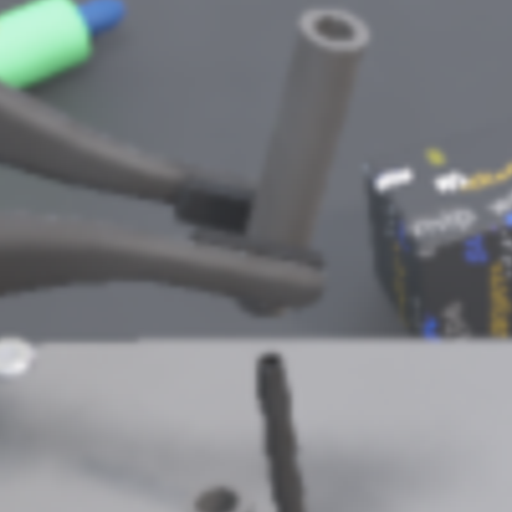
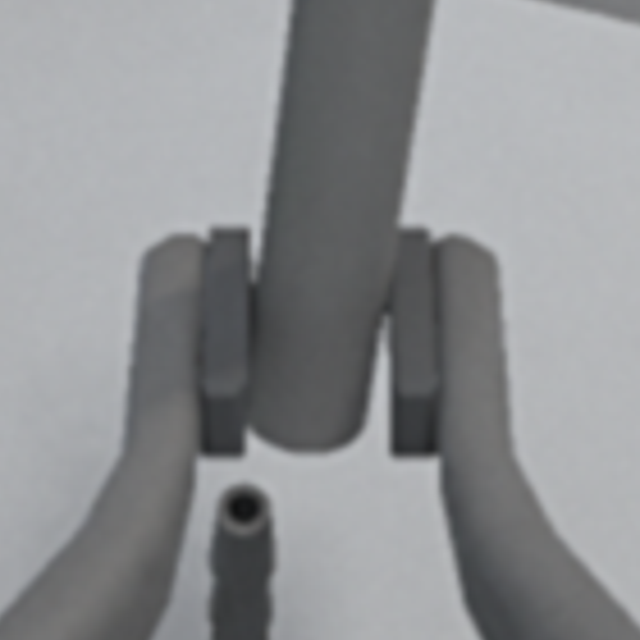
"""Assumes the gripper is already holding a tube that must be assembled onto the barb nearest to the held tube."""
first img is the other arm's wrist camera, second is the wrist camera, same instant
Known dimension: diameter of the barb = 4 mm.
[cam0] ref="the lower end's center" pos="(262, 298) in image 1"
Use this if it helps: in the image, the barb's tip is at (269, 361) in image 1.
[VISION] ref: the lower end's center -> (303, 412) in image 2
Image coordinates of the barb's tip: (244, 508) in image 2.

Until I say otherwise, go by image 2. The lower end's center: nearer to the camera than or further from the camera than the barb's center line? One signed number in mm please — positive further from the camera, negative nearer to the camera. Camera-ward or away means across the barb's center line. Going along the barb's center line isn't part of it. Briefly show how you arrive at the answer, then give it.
Image 2: lower end at (303, 412), barb at (244, 508)
Image 1: lower end at (262, 298), barb at (269, 361)
Let g be the gap along the axis, d the offset away from image 2's camera, and s the offset to the right in image 2
s ≈ 3.0 mm
In image 2 it looks 5.1 mm out along the axis: 0.44 g + 0.9 d - 0.02 s = 5.1
In image 1 it looks 6.8 mm out along the axis: 0.76 g - 0.65 s = 6.8
Solving: g = 11.5 mm, d = 0.1 mm
Final answer: +0.1

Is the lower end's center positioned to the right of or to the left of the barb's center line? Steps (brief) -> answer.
Lower end at (303, 412), barb at (244, 508)
Gap along the axis ≈ 11.4 mm
Pushed straight on, it lands at (297, 507)
Its miss has a component of 53.4 px to the right
Scale that way ≈ 17.86 px/mm
Offset = 53.4 / 17.86 = 3.0 mm
Final answer: right

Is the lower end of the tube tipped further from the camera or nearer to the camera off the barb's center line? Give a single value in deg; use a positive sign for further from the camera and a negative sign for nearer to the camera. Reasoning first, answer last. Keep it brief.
Lower end at (303, 412)
20 mm back along its center line: (345, 125)
If it were straight, that would be at (316, 217)
The difference has a component of 103.0 px further from the camera
At about 17.45 px/mm, that's 103.0 / 17.45 = 5.9 mm
Its rear end leans asin(5.9 / 20) = 17° that way, so its lower end points nearer to the camera
Final answer: -17
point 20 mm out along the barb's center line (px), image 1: (249, 219)
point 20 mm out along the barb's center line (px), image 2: (249, 334)
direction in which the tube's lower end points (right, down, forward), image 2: [-0.12, 0.80, 0.59]
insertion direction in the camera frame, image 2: [-0.06, 0.59, 0.81]
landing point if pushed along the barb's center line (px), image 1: (273, 377)
